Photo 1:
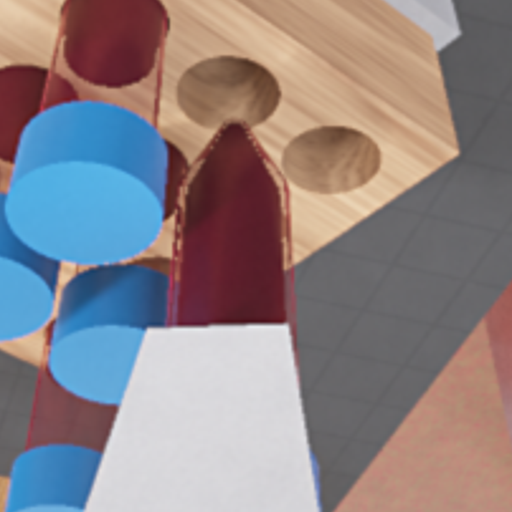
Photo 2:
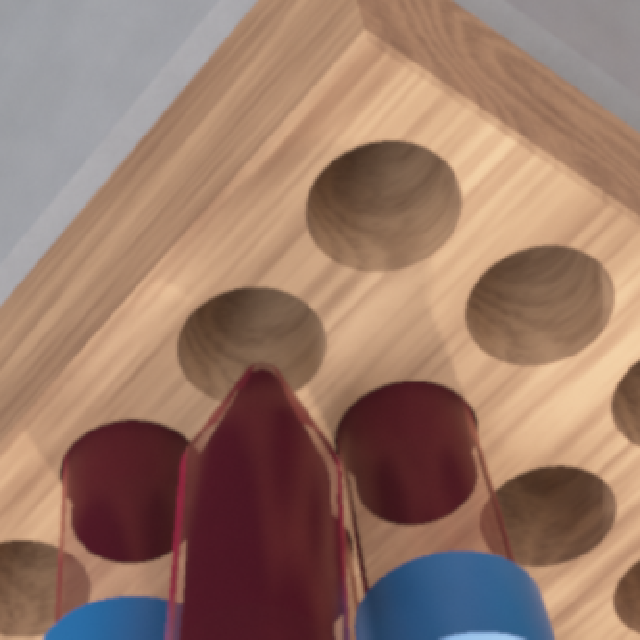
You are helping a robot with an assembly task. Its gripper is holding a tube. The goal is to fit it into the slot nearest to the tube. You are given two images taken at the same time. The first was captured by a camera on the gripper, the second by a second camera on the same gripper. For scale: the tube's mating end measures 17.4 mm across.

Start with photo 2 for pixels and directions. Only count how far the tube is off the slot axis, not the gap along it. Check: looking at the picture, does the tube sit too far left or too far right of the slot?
Too far right
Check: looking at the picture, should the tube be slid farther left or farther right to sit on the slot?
Farther left
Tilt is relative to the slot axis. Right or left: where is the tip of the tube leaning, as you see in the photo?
right
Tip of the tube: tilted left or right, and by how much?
Right by 5°
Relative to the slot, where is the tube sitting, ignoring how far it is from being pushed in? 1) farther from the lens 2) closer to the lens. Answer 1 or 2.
2
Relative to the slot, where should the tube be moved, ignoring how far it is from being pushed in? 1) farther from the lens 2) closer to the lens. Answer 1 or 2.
1
